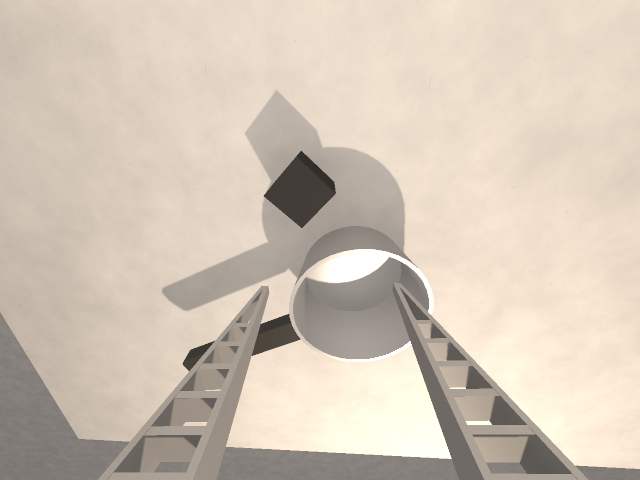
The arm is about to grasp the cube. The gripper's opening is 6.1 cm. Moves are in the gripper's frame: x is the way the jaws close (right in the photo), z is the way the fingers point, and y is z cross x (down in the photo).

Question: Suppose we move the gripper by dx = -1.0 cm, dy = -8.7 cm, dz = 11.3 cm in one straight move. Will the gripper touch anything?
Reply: No

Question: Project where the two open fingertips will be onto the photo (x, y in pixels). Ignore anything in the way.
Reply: (271, 103) and (352, 99)

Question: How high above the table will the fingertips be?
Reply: 1.9 cm

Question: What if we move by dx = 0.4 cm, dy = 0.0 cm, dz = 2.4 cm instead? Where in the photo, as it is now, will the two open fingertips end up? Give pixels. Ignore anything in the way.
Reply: (283, 264) and (389, 261)

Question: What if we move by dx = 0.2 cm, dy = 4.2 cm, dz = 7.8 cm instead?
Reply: (295, 273) and (368, 272)

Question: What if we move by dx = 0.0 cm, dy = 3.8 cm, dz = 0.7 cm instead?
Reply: (279, 335) and (384, 333)

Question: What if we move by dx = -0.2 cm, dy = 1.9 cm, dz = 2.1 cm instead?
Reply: (276, 295) and (378, 293)

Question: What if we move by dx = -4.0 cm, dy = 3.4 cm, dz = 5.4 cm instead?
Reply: (236, 284) and (317, 282)

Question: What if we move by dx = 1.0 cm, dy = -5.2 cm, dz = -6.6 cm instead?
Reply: (210, 269) and (572, 260)

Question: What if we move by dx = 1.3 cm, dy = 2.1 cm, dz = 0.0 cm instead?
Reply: (297, 321) and (414, 319)
